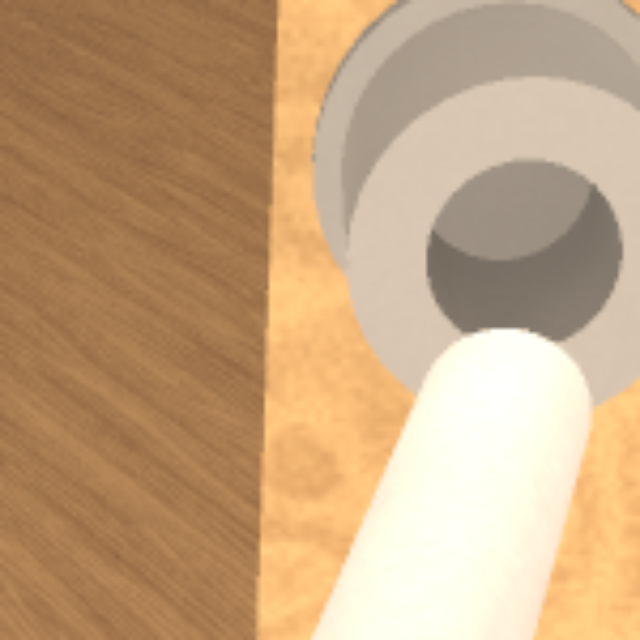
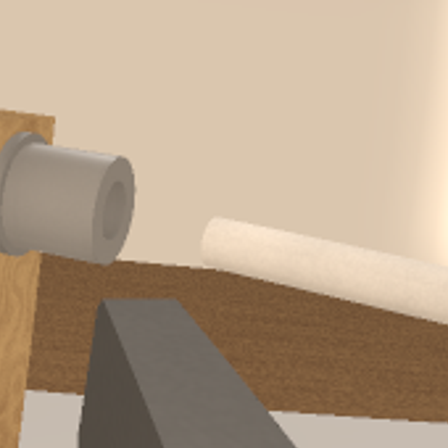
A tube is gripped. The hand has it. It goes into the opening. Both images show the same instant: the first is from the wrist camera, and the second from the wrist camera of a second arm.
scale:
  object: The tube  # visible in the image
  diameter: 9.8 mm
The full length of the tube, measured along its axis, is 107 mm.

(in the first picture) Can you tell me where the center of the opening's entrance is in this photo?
[523, 257]
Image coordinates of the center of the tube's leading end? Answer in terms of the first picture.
[504, 412]
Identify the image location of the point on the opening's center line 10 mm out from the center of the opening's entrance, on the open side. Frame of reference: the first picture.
[535, 307]
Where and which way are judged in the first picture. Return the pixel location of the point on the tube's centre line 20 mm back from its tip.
[458, 545]
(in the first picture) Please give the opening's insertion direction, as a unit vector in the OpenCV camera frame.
[0.05, -0.52, 0.86]
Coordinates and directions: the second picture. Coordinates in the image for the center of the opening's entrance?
[114, 210]
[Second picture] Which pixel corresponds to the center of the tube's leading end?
[213, 242]
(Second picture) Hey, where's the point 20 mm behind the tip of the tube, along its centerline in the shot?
[305, 262]
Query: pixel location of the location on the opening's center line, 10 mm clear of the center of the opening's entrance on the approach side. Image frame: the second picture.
[160, 219]
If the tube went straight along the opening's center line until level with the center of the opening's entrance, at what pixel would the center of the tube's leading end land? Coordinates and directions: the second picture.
[108, 222]
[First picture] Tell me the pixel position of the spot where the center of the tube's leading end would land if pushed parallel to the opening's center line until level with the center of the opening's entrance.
[481, 288]
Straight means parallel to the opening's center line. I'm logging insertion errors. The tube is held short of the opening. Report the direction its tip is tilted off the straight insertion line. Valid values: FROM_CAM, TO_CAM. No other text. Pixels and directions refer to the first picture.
FROM_CAM
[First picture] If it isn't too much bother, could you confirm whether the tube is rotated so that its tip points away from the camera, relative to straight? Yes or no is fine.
Yes
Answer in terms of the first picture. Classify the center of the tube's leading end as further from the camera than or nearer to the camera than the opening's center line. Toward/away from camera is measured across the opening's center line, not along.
Further
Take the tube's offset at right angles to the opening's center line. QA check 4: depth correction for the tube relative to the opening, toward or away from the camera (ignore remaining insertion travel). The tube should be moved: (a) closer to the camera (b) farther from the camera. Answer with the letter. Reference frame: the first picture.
a
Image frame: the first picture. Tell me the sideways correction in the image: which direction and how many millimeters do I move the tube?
Right, 3.0 mm
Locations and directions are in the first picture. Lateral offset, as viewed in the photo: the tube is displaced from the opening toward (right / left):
Left
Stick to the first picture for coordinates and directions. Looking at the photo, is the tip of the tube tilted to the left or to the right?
To the right.
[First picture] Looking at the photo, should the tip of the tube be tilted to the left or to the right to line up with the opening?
To the left.
